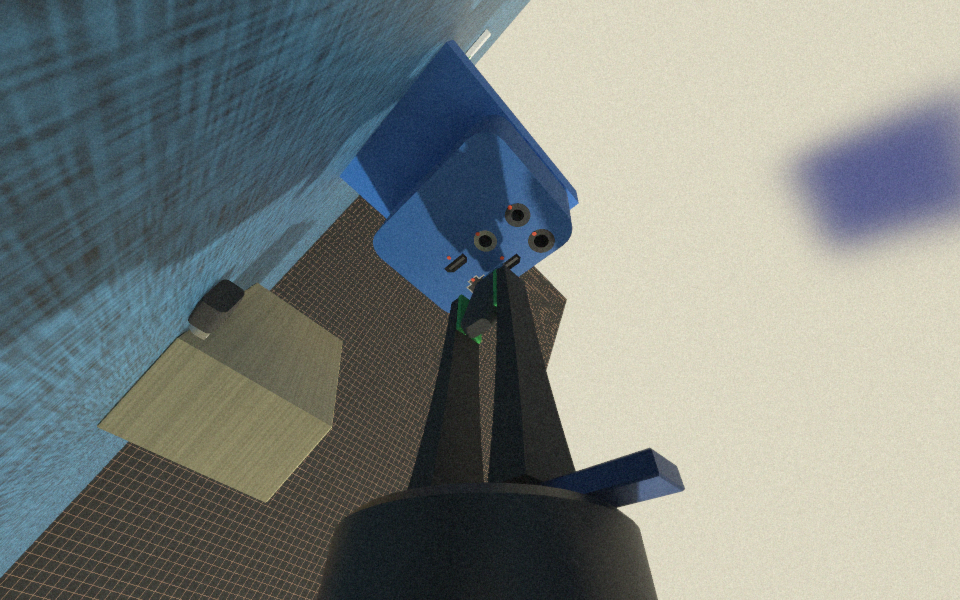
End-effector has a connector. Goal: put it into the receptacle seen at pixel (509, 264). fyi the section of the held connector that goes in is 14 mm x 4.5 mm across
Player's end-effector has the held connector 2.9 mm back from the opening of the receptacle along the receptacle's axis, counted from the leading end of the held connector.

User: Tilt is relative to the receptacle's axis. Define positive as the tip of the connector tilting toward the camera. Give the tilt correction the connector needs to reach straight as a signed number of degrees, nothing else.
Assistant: 3

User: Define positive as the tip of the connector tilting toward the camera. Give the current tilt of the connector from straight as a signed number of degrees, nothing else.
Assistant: -3

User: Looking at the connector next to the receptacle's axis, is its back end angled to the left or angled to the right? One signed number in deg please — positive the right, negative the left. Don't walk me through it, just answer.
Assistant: -4

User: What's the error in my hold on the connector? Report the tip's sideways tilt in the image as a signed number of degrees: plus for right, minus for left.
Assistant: 4°

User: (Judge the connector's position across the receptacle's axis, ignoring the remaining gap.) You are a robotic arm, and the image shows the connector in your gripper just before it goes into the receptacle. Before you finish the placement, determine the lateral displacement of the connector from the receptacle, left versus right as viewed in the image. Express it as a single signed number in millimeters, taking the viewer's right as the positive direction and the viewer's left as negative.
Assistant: -6.1 mm

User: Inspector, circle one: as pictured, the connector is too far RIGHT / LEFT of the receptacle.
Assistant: Left

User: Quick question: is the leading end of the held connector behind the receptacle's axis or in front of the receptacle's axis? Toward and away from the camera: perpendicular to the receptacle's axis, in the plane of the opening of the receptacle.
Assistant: behind

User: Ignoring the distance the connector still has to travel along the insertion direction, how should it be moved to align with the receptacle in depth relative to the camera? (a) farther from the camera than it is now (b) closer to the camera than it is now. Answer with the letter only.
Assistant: b
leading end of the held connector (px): (495, 272)
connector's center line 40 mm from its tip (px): (480, 318)
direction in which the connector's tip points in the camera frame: [0.18, -0.56, 0.81]
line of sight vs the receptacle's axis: 32°
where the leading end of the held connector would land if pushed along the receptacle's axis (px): (496, 269)
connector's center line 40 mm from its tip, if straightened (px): (487, 323)
